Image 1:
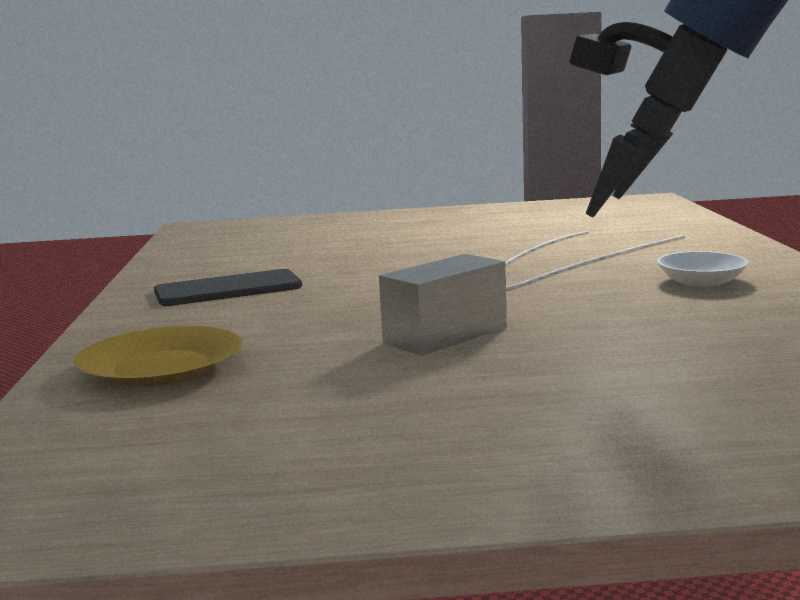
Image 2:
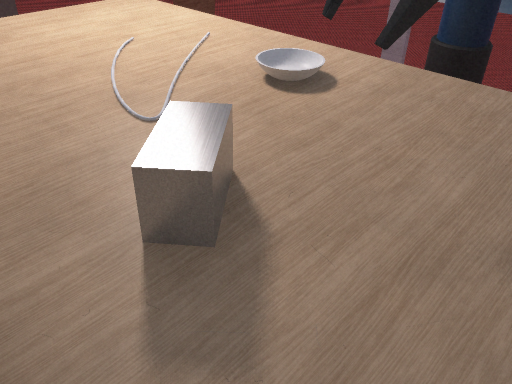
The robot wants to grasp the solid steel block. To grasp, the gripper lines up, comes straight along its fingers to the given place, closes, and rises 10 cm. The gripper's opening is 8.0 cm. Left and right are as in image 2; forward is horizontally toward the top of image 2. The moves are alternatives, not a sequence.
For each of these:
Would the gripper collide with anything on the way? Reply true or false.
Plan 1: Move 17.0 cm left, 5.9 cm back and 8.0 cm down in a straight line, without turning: true
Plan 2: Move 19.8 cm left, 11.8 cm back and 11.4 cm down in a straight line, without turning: true
